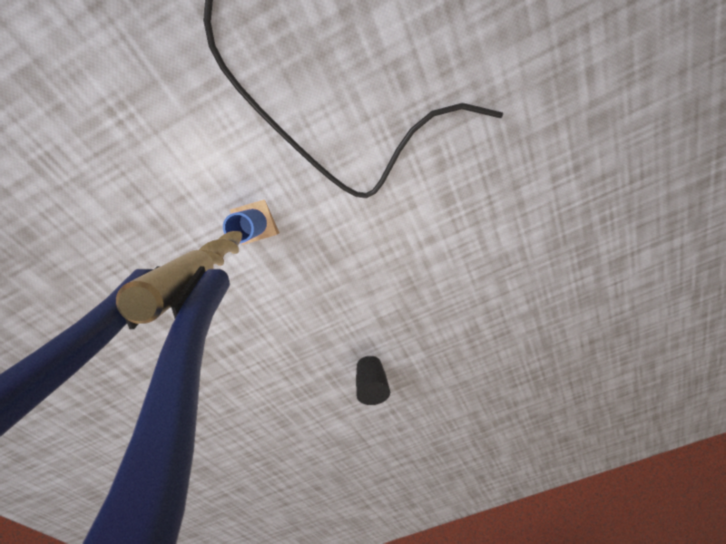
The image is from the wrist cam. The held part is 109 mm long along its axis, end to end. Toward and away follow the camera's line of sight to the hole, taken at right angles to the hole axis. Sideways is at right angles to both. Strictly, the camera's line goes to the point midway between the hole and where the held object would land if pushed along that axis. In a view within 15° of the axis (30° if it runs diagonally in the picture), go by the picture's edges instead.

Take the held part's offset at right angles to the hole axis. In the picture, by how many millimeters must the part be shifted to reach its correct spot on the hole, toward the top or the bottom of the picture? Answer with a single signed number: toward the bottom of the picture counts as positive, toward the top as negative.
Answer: -5.7 mm

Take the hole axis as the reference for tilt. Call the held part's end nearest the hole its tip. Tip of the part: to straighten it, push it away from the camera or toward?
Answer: Toward

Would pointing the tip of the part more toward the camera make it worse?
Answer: No

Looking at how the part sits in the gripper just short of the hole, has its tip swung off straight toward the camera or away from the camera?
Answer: Its tip has swung 5° away from the camera.
